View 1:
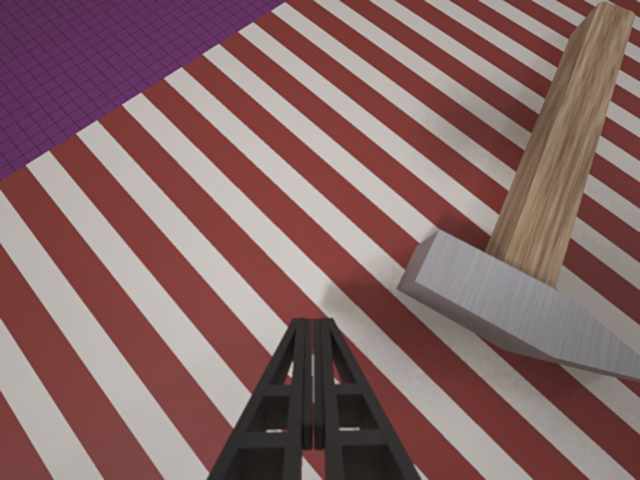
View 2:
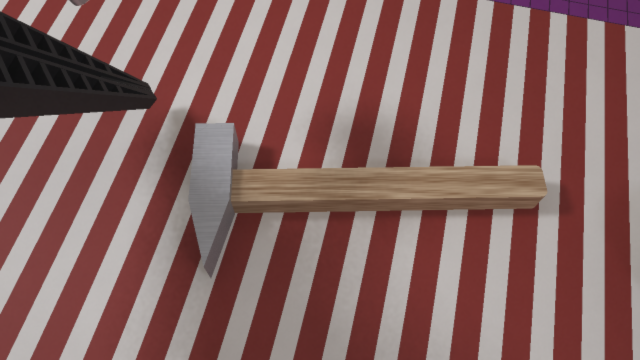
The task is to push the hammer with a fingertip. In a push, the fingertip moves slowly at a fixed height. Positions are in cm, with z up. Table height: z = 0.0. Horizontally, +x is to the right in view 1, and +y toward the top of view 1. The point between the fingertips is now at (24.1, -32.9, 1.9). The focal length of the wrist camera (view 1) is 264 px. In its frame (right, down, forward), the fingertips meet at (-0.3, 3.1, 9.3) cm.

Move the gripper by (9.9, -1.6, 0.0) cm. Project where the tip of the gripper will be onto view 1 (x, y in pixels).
(598, 377)

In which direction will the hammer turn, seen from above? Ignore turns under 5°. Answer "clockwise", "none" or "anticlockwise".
none
